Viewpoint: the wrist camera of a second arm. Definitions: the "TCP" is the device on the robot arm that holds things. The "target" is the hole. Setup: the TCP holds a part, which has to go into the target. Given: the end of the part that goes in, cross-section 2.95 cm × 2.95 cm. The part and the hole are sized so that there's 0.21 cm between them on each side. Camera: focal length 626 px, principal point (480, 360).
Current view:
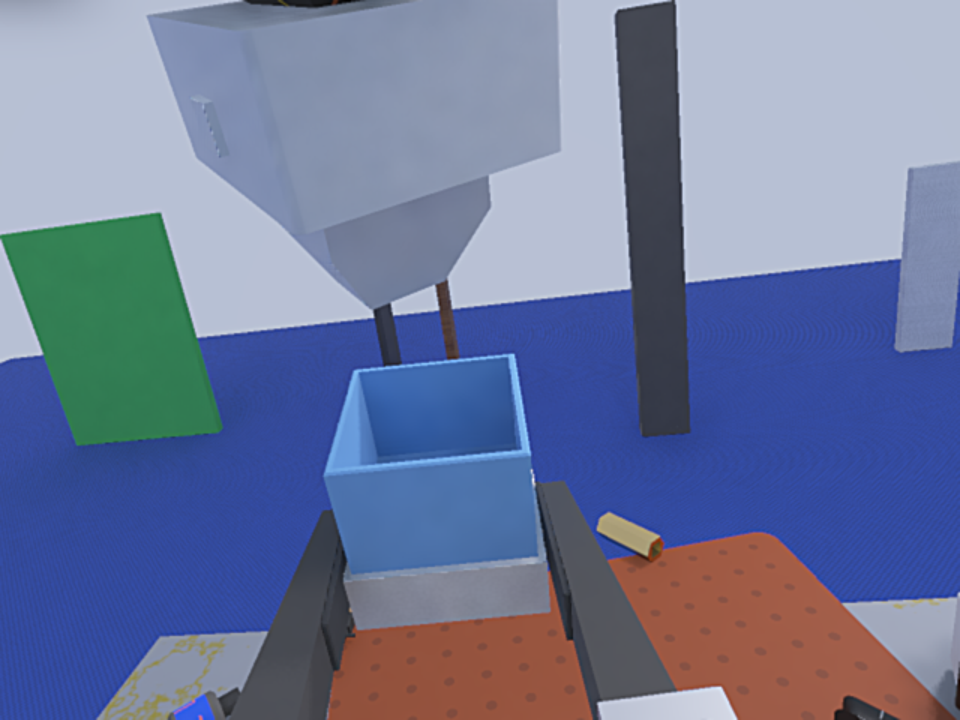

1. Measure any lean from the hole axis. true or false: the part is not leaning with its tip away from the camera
false
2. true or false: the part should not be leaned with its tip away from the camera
true
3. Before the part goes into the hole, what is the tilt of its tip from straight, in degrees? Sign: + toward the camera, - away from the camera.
-5°
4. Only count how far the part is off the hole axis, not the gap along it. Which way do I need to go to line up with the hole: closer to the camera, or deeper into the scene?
Closer to the camera.
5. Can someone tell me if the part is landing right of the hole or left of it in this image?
It's landing left of it.
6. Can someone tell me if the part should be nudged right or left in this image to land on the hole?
It should be nudged right.
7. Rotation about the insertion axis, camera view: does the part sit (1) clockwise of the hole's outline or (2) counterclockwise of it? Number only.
2
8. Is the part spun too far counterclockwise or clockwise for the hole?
Counterclockwise
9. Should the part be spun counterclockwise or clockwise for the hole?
Clockwise
